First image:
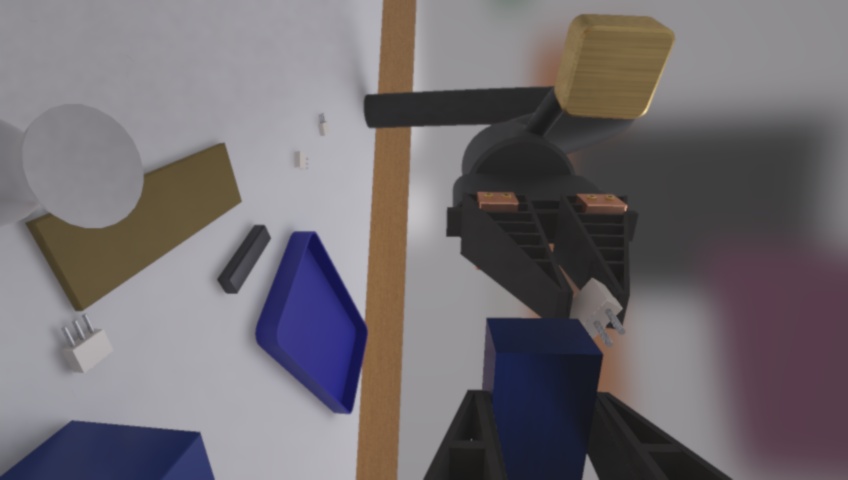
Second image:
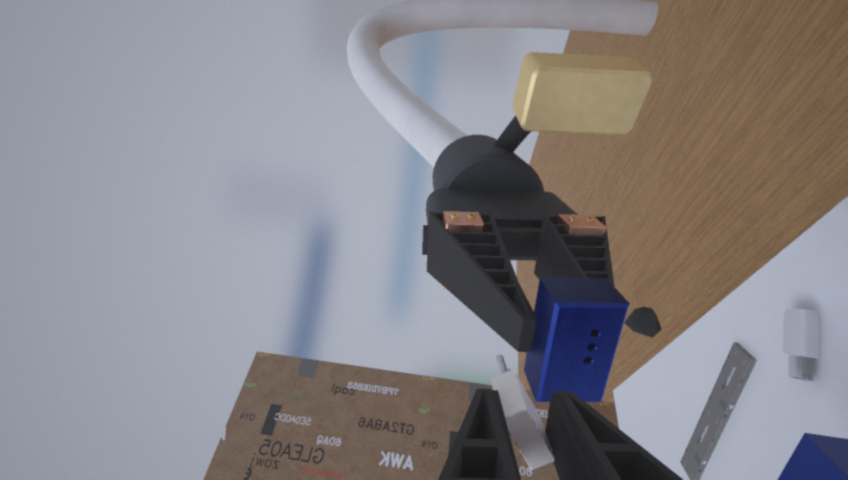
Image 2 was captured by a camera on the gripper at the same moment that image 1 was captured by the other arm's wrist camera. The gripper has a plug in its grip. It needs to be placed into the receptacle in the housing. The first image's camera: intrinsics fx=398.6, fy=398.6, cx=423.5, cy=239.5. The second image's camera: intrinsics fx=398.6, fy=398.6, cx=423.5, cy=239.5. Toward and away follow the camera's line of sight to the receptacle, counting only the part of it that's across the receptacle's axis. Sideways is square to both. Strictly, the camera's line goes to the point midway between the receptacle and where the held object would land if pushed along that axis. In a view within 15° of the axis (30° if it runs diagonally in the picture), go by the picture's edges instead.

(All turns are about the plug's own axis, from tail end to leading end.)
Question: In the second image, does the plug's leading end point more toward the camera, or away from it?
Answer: Away
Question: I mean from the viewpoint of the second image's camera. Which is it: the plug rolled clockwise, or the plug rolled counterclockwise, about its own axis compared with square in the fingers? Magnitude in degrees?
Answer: Counterclockwise, 31°
